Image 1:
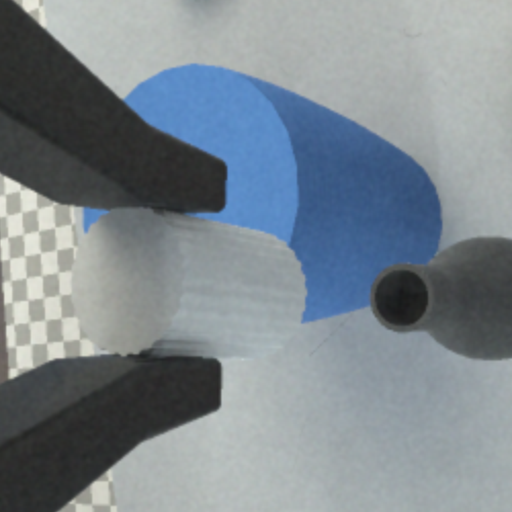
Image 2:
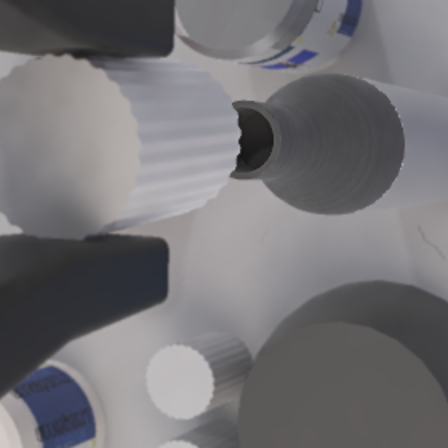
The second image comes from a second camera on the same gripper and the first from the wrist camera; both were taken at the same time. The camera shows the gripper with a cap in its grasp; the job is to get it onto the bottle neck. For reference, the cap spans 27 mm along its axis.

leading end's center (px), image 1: (250, 295)
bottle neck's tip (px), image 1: (401, 297)
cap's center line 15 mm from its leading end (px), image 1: (186, 287)
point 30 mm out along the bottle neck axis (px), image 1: (314, 297)
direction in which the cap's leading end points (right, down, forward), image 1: [0.63, 0.08, 0.77]
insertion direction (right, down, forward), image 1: [0.61, 0.01, 0.79]
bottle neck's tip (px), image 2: (242, 140)
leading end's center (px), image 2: (166, 136)
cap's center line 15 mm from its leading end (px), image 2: (110, 142)
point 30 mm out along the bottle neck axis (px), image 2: (155, 136)
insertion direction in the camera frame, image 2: [0.47, 0.01, 0.88]
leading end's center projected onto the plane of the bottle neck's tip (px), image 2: (278, 141)
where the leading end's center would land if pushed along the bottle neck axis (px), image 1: (371, 296)

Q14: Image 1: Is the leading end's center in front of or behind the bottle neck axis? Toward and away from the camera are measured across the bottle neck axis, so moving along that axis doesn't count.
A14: behind

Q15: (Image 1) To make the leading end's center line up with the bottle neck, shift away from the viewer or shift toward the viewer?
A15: toward

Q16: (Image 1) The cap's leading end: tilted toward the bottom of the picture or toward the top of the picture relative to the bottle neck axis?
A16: down

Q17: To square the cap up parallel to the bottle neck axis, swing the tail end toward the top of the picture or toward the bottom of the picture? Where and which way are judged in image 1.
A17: down

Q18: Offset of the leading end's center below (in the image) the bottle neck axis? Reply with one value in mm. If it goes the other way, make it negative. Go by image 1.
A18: -0.2

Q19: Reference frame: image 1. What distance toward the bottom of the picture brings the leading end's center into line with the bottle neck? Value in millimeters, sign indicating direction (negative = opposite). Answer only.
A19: 0.2

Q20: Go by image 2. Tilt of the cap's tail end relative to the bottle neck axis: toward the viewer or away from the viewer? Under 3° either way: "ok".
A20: ok
